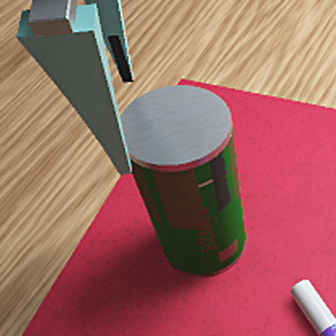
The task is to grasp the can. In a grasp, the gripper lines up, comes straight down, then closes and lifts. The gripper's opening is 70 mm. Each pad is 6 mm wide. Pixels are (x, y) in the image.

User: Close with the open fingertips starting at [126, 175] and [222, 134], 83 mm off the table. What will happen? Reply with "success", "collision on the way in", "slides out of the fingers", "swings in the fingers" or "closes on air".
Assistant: success
